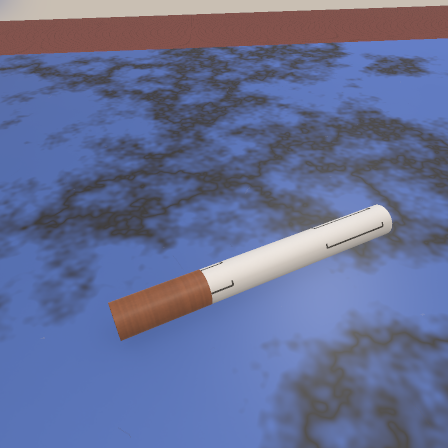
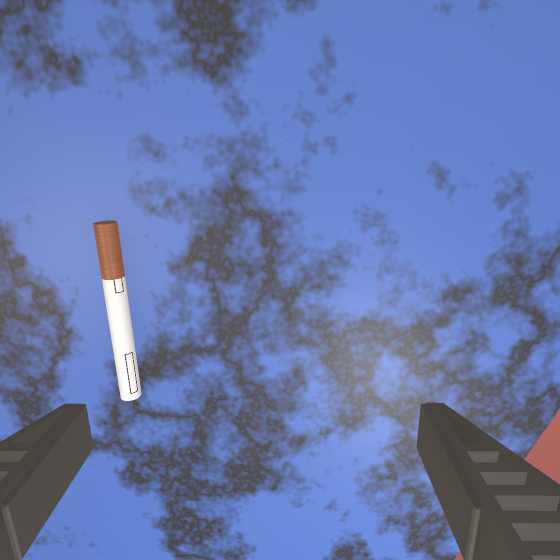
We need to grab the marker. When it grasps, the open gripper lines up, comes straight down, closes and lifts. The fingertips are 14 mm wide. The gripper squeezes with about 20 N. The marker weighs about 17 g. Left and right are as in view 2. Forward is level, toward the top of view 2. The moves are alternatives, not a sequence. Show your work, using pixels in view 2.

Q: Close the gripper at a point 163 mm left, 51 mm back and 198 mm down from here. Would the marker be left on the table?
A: Open fingertips: [2, 314] and [117, 314]
Their height above the table: 8 mm
Way in: a finger hits the marker at [113, 309].
Answer: Yes

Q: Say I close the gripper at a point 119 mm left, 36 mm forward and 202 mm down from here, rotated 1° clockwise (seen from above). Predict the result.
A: Open fingertips: [43, 197] and [167, 198]
Their height above the table: 4 mm
Way in: clear.
Between the pads: nothing. They close 9 mm to the side of it.
Answer: The fingers miss it, and close on air.

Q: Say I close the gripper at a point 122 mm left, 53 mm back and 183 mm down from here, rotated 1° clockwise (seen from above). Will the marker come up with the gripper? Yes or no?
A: Open fingertips: [46, 324] and [167, 325]
Their height above the table: 23 mm
Way in: clear.
Between the pads: nothing. They close 7 mm short of it.
Answer: No
